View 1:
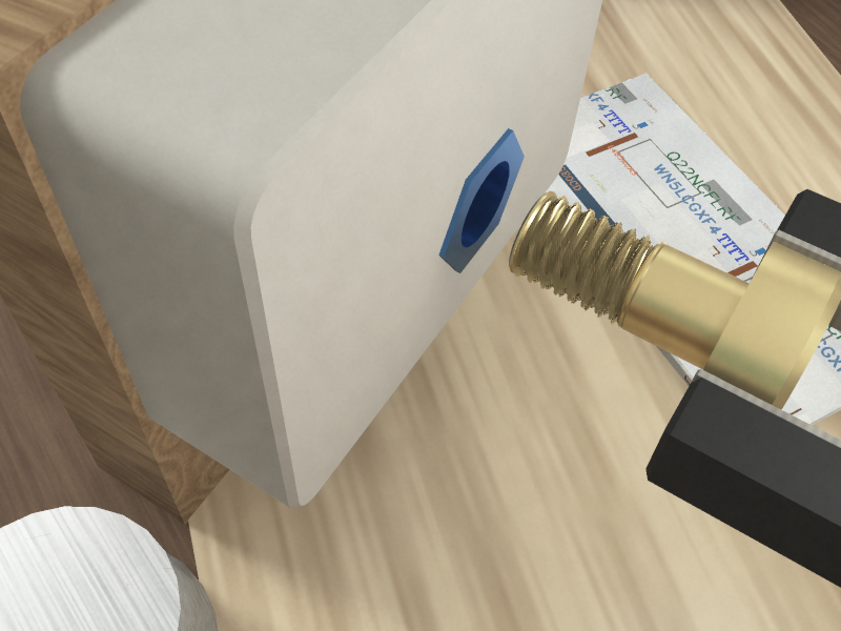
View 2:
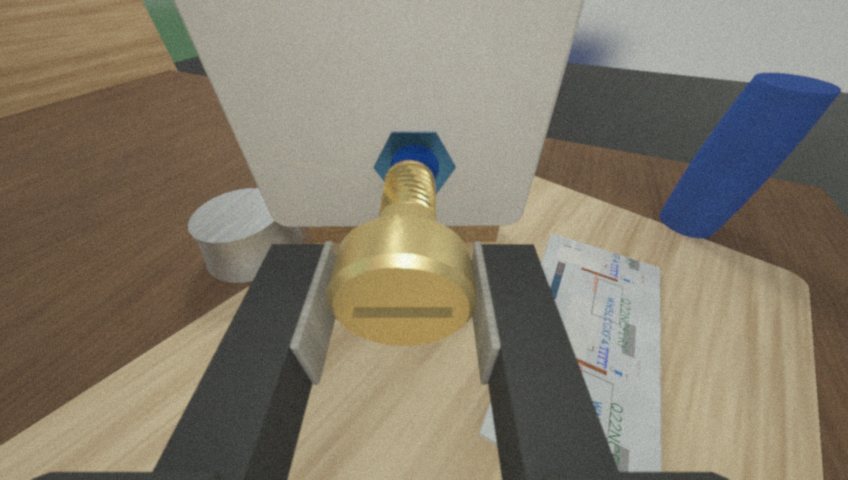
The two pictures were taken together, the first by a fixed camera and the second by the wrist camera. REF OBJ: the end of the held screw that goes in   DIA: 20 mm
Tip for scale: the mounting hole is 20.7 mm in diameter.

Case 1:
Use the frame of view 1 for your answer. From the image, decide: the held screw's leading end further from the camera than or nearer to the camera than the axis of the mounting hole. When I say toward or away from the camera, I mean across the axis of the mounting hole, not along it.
Nearer
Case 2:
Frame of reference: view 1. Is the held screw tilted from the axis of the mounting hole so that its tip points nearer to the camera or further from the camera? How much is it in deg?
Further, 1 degree
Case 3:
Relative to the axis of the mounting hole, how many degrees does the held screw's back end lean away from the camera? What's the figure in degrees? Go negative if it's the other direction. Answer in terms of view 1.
-1
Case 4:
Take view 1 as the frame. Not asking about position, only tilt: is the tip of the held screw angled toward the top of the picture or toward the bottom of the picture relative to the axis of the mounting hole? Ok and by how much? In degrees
0 degrees
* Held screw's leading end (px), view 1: (530, 231)
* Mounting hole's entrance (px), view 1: (485, 204)
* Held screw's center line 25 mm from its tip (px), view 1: (636, 283)
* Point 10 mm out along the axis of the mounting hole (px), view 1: (525, 224)
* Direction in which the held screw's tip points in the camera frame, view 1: [-0.84, -0.45, 0.30]
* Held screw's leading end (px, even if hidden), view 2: (410, 182)
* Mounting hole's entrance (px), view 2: (414, 167)
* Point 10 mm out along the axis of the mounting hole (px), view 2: (414, 180)
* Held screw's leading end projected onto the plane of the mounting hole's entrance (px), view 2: (410, 166)
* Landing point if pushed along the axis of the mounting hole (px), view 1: (482, 207)
